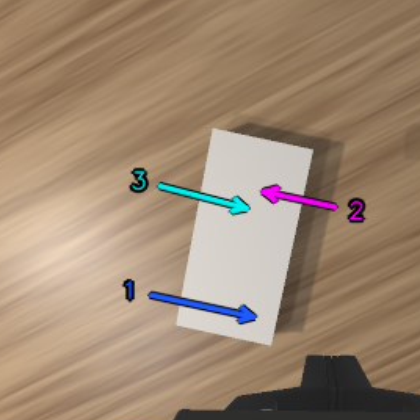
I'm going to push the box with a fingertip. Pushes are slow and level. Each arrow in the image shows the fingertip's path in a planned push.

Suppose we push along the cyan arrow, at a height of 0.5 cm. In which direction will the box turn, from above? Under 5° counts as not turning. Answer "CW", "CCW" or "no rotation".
CW
